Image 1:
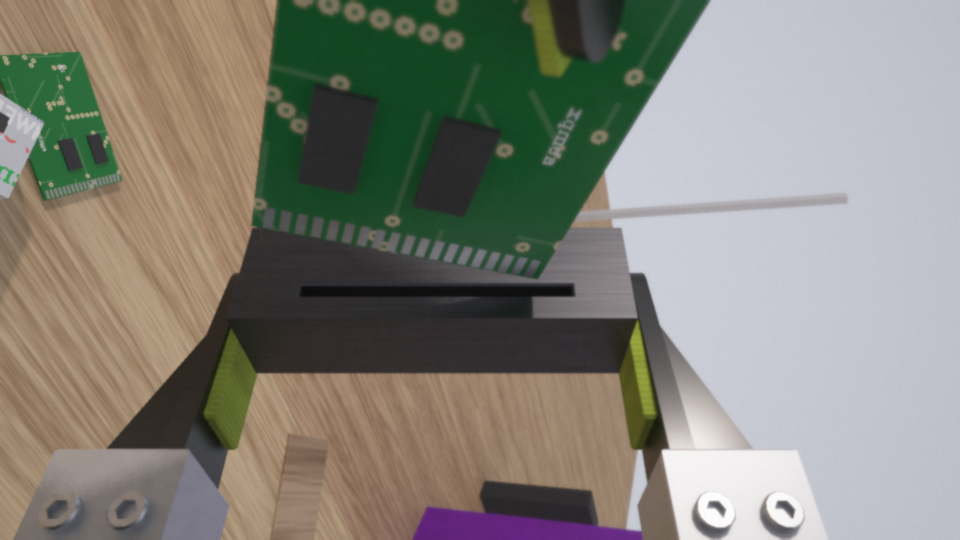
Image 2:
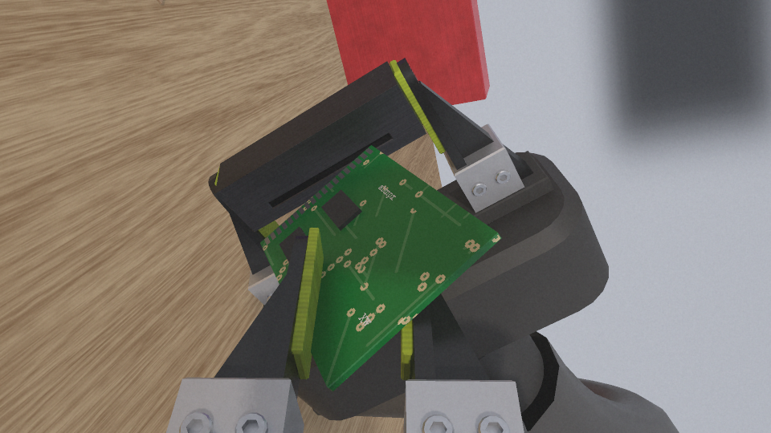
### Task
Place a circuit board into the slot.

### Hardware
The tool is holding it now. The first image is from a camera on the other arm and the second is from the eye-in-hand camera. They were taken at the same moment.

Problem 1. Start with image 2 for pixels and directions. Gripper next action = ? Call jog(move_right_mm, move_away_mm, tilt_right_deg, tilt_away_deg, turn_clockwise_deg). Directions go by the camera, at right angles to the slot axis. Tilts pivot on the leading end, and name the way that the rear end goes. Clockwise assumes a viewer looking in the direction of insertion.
jog(3.8, -1.6, -15, 13, 3)
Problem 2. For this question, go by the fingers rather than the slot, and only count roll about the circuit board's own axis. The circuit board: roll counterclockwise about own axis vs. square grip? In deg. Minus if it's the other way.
36
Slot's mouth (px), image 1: (436, 290)
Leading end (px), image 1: (403, 251)
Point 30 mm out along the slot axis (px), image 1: (421, 128)
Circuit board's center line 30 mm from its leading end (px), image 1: (472, 62)
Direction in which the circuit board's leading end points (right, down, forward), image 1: [-0.33, 0.64, 0.70]
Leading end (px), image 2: (317, 195)
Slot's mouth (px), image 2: (329, 172)
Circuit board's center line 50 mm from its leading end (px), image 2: (393, 284)
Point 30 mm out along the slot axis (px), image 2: (338, 240)
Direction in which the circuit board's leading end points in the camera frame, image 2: [-0.39, -0.37, 0.84]
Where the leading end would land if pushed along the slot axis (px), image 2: (316, 178)
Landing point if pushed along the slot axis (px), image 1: (408, 287)
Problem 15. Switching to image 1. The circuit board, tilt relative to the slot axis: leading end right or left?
Left
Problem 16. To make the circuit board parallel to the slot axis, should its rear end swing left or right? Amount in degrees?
Left, 19 deg
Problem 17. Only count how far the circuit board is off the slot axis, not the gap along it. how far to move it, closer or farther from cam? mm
closer, 1 mm
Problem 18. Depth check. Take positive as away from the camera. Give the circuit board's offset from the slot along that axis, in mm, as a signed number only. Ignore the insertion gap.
+1
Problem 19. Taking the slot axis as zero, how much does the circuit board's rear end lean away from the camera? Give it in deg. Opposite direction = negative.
1
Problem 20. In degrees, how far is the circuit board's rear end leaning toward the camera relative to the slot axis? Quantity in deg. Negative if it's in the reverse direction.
-1
